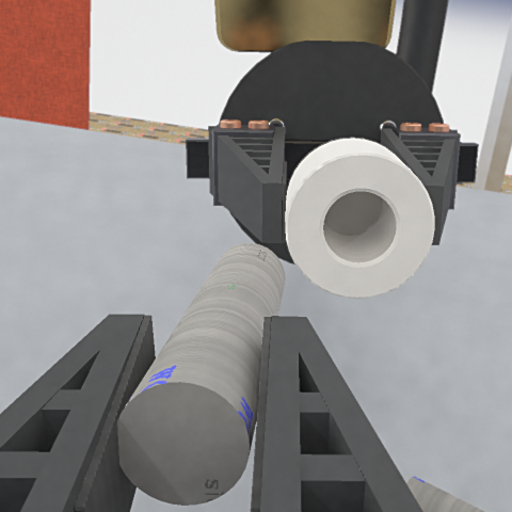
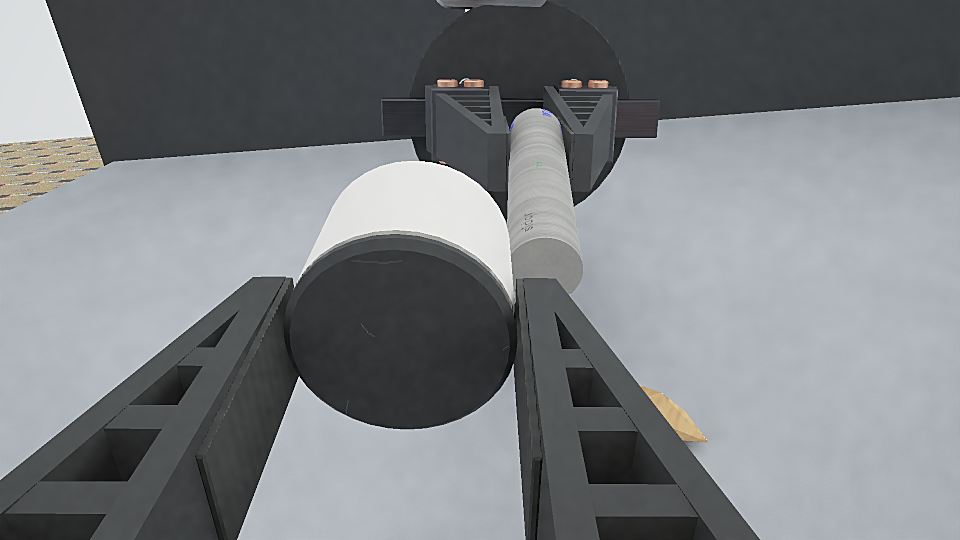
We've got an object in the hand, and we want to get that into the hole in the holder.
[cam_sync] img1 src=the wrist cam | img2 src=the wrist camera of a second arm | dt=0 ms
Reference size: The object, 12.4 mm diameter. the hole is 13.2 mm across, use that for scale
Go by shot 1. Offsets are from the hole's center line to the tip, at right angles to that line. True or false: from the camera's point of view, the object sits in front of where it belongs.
False

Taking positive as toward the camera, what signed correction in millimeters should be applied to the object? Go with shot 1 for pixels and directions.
+6 mm

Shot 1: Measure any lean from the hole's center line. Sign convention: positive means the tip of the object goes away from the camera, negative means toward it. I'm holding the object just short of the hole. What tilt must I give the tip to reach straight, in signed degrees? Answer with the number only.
-3

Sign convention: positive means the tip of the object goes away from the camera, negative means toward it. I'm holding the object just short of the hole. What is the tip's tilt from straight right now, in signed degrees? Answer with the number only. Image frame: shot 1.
3

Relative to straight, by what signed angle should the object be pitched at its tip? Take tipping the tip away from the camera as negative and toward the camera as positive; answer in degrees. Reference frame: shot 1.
+3°

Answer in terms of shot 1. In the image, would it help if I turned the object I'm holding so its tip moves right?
No

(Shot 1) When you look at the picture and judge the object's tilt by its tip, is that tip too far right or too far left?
The tip is too far right.

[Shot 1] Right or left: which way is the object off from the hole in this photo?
It's off to the left.
